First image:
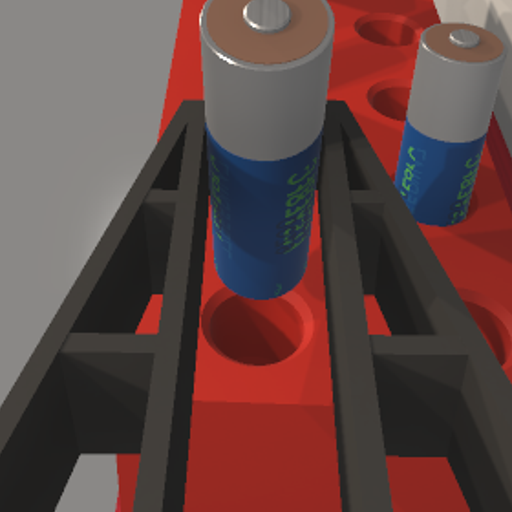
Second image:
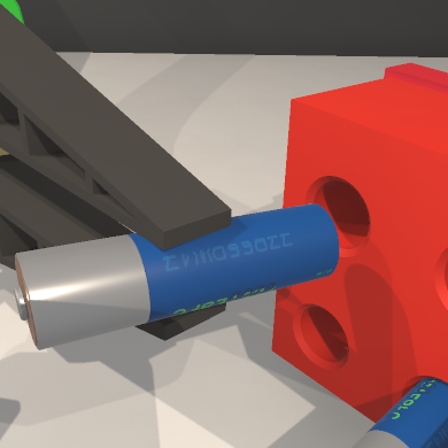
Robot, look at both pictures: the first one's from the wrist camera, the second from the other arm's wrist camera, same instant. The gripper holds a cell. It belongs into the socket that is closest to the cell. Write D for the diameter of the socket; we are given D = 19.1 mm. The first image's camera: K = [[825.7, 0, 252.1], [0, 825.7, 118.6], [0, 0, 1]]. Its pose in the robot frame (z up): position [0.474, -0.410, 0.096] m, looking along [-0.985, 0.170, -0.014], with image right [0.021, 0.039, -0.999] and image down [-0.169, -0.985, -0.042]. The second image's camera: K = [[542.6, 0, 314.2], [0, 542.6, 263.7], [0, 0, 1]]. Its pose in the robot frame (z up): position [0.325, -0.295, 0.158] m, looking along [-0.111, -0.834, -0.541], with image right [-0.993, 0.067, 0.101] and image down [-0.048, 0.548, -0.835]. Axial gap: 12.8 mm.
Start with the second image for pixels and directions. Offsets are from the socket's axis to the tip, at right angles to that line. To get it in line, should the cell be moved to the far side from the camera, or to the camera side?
To the far side from the camera, 3.4 mm.
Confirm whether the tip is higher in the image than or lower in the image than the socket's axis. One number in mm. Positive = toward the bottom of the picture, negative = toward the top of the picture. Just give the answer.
3.2
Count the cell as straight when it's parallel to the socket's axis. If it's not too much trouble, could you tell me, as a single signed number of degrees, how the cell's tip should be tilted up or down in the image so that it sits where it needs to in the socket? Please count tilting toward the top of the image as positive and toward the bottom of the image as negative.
+12°
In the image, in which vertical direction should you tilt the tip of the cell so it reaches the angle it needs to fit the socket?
Up
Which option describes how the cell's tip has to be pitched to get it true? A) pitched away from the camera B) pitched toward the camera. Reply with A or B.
A
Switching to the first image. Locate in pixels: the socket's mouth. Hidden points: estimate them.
x=257, y=320
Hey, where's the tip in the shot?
x=260, y=258
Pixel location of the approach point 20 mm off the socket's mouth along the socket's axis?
x=262, y=247
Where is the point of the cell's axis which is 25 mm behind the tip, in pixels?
x=262, y=186
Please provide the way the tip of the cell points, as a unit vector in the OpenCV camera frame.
[-0.01, 0.63, 0.78]
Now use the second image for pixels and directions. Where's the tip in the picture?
x=318, y=240
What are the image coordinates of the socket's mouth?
x=336, y=217
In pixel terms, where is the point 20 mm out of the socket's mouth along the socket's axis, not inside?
x=284, y=242
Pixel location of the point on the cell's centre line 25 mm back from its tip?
x=225, y=260
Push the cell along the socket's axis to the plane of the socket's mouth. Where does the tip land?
x=350, y=224
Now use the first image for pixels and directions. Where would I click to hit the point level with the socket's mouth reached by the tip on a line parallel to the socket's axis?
x=257, y=303
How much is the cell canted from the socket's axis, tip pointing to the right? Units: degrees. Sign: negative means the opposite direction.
1
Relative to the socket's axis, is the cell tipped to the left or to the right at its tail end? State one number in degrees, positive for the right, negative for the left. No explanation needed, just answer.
-1
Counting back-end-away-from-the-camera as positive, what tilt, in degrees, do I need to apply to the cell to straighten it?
16 degrees
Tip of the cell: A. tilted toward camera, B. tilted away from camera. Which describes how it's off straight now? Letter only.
B
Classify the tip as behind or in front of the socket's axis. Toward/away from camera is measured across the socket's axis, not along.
Behind
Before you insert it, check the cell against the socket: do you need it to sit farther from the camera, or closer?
Closer
